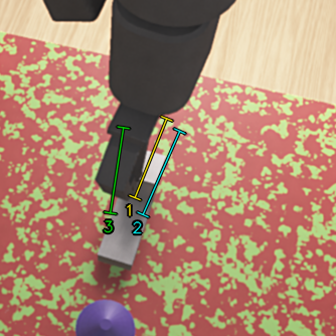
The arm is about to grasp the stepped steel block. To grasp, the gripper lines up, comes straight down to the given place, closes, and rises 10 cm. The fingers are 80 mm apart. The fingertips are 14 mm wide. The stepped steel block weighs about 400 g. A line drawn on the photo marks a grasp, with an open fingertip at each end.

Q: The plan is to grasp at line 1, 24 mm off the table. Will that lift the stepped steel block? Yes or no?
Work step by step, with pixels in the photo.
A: Open fingertips: (134, 197) and (166, 118)
Way in: clear.
The fingers overlap it by 17 mm from their tips.
Width at the pads: 25 mm
Once gripped, the pads press on it head-on.
Weight: about 400 g
Center of mass: (134, 199), 18 mm horizontally from the middle of where it's gripped
The pads can hold that.
Answer: Yes
